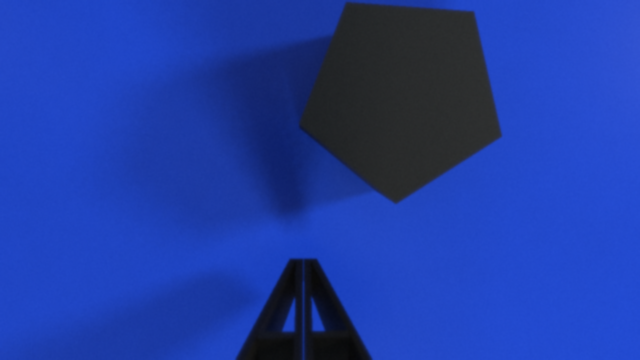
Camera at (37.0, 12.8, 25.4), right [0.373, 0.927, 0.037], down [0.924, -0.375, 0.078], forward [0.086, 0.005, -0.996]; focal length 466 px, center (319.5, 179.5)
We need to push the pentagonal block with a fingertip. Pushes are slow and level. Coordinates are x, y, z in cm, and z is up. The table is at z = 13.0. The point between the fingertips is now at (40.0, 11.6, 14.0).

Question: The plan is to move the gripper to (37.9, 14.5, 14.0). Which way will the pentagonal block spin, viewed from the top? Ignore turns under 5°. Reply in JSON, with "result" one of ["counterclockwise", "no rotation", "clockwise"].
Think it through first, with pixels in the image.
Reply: The push goes from (303, 275) to (380, 150).
In the image, it goes mostly up.
The center of mass is at (391, 102).
The push's line passes right of the center of mass.
Pushing up, right of the center of mass, turns it counterclockwise.
Answer: {"result": "counterclockwise"}

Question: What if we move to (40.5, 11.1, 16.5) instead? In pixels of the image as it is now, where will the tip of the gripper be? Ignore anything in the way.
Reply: (288, 340)

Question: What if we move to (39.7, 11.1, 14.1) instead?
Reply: (278, 272)
